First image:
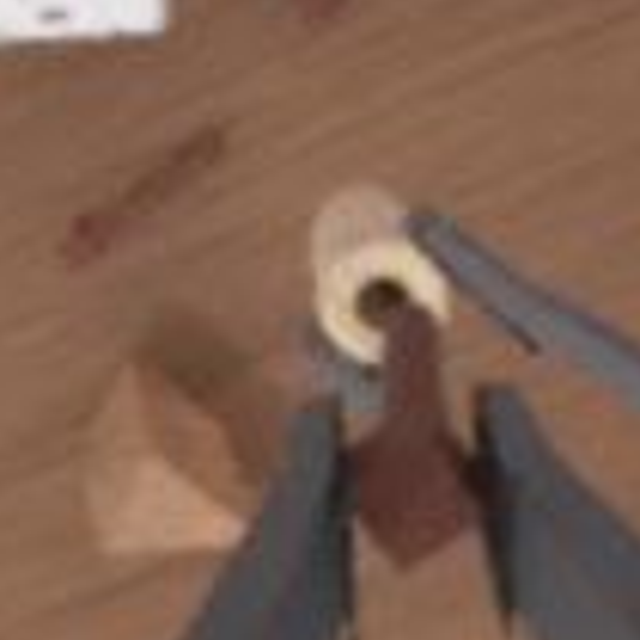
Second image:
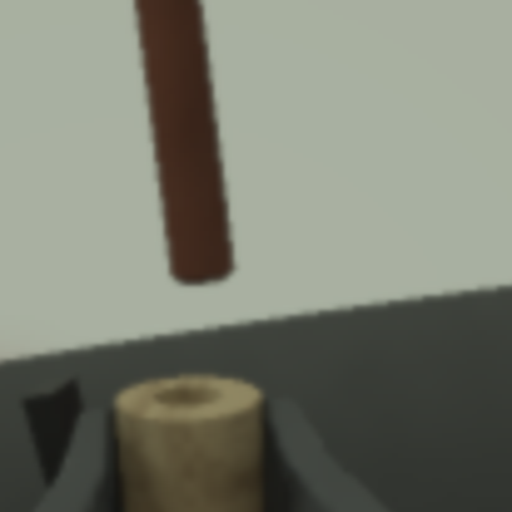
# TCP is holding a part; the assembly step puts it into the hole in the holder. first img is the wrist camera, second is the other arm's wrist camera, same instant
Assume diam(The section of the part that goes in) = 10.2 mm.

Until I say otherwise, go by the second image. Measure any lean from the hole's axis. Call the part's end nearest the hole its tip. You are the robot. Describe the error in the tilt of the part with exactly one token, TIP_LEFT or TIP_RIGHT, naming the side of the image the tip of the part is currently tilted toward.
TIP_RIGHT
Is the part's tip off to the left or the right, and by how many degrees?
The right, 4°
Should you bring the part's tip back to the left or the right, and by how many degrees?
The left, 4°
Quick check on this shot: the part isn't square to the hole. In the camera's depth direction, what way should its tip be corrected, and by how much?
Away from the camera, 3°
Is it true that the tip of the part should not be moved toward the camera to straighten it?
Yes
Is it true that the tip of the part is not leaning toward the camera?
No
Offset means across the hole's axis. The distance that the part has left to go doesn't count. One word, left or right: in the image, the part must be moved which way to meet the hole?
left
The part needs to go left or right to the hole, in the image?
Left
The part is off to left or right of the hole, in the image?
Right
